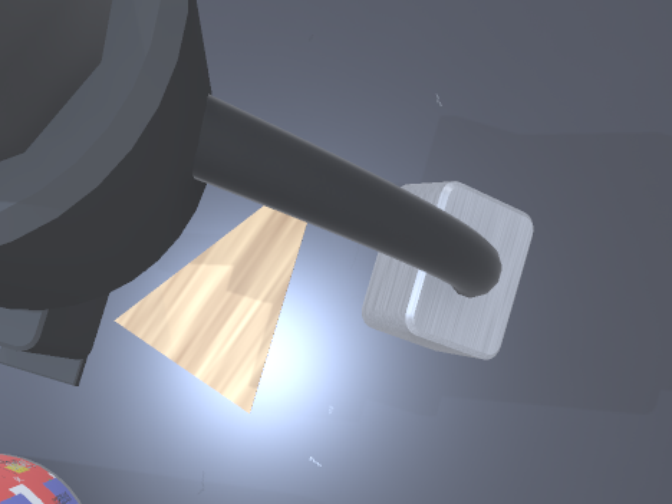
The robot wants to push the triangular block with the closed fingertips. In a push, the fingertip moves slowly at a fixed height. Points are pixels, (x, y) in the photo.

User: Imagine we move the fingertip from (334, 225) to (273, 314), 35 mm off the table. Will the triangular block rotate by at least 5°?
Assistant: No
